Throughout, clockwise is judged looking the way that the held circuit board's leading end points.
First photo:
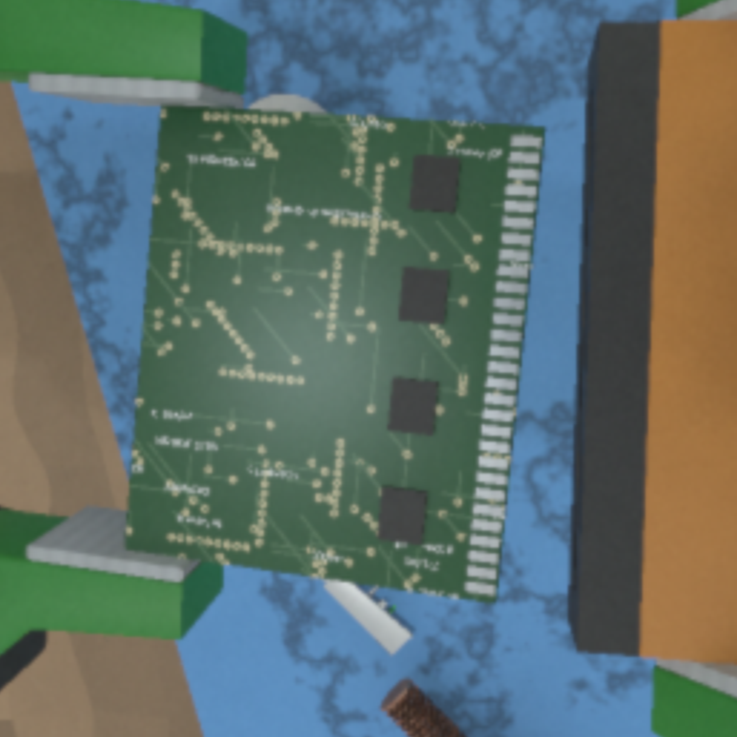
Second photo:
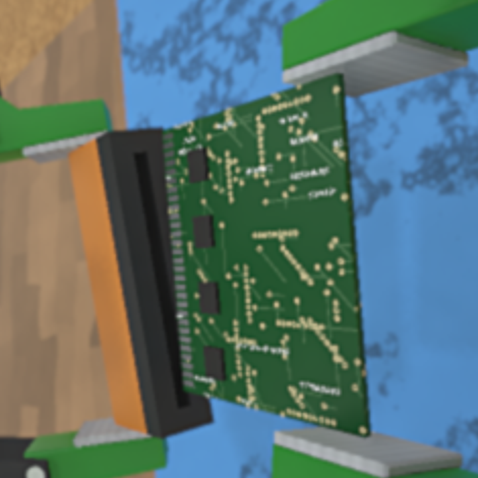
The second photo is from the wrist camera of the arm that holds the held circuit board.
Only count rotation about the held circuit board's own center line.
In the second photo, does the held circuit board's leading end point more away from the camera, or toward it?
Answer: Away
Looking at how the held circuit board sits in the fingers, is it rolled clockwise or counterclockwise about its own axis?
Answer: Counterclockwise
